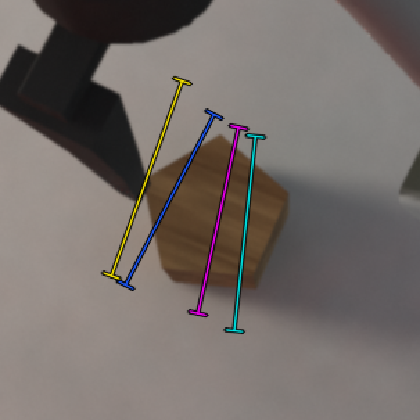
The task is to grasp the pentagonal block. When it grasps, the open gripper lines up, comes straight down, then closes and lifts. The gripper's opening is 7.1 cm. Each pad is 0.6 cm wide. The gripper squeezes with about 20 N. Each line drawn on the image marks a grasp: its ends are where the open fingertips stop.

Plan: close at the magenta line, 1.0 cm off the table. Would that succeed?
Yes
